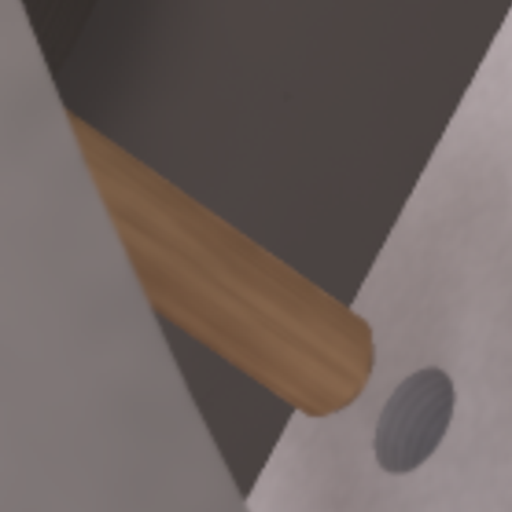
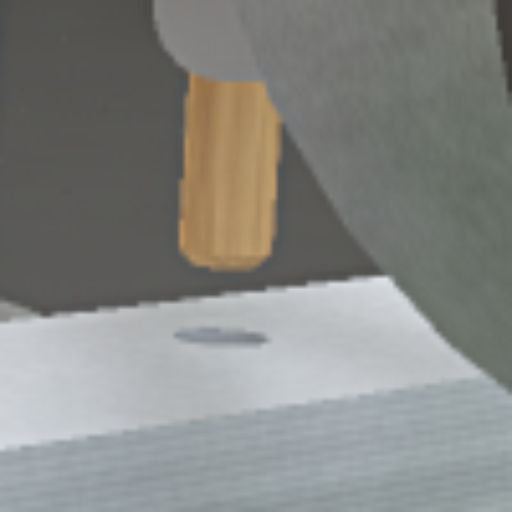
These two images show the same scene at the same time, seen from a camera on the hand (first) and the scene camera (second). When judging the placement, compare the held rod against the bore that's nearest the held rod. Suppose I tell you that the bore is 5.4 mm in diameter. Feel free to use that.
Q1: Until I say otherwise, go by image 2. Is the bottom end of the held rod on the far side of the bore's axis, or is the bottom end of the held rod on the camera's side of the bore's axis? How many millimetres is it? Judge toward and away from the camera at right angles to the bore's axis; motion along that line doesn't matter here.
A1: 0.0 mm
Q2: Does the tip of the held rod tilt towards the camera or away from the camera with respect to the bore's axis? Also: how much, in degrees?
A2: 0°
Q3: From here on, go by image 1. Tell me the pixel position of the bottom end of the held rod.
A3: (347, 375)
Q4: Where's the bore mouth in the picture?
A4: (413, 420)
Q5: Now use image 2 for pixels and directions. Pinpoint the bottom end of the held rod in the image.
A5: (224, 263)
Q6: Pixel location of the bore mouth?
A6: (221, 337)
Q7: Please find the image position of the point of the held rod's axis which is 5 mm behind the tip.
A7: (230, 174)
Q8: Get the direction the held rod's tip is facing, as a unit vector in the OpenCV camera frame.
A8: [-0.05, 0.96, 0.27]
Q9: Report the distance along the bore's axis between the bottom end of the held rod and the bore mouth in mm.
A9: 4.1 mm
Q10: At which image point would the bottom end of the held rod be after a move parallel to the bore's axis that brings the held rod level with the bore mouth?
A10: (219, 337)
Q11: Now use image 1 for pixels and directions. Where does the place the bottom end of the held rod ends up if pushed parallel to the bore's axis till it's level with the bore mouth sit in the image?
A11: (412, 420)
